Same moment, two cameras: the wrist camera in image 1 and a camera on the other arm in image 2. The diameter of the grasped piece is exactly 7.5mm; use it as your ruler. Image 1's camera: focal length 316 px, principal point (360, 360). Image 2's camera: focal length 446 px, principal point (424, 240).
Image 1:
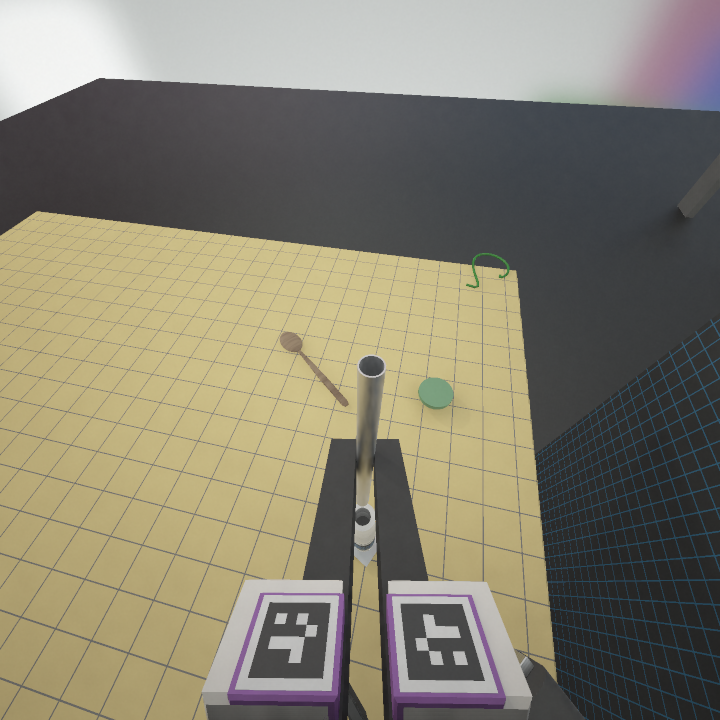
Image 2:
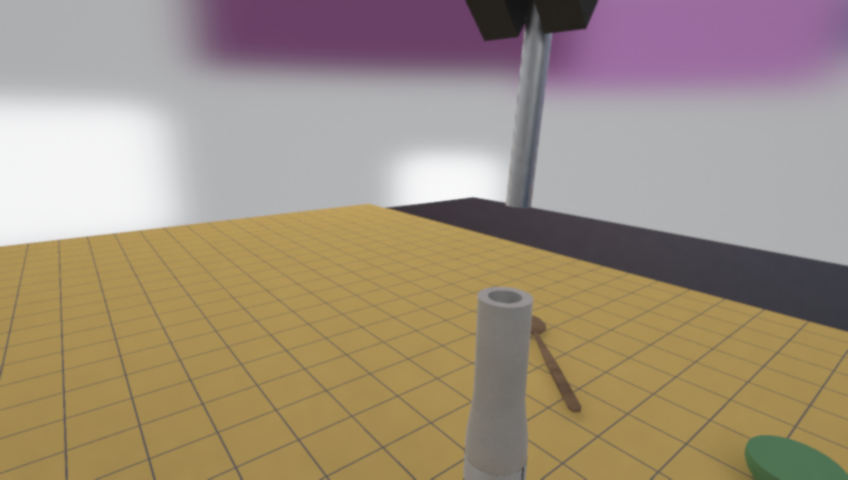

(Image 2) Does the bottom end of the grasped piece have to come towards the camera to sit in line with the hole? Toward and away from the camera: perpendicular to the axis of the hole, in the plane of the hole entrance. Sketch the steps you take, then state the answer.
Leading end at (518, 205), hole at (505, 296)
Gap along the axis ≈ 27.3 mm
Pushed straight in, it lands at (512, 292)
Its miss has a component of 4.6 px away from the camera
Scale that way ≈ 1.18 px/mm
Offset = 4.6 / 1.18 = 3.9 mm
So: yes
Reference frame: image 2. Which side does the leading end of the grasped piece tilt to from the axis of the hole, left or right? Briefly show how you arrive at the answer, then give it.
Leading end at (518, 205)
30 mm back along its center line: (530, 99)
If it were straight, that would be at (525, 99)
The difference has a component of 5.2 px right
At about 3.67 px/mm, that's 5.2 / 3.67 = 1.4 mm
Its back end leans asin(1.4 / 30) = 3° that way, so its leading end points left
So: left
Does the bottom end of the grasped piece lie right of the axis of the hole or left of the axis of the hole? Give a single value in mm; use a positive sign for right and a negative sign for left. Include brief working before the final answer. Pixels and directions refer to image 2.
Leading end at (518, 205), hole at (505, 296)
Gap along the axis ≈ 27.3 mm
Pushed straight in, it lands at (512, 292)
Its miss has a component of 7.1 px right
Scale that way ≈ 3.32 px/mm
Offset = 7.1 / 3.32 = 2.1 mm
So: 2.1
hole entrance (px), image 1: (362, 516)
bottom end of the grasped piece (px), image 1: (362, 499)
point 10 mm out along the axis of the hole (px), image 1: (362, 513)
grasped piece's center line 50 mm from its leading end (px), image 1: (364, 469)
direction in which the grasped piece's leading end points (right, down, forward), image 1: [-0.01, 0.62, 0.79]
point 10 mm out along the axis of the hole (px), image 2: (507, 265)
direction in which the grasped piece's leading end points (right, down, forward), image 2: [-0.06, 0.97, 0.23]
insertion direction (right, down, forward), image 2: [-0.01, 0.97, 0.25]
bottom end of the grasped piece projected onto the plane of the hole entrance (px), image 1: (362, 508)
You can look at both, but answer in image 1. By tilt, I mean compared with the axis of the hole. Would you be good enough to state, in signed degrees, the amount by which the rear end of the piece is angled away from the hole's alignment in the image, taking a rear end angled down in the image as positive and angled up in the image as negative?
-3°
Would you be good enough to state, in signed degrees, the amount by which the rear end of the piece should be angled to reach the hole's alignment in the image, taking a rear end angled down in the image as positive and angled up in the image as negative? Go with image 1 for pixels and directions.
+3°
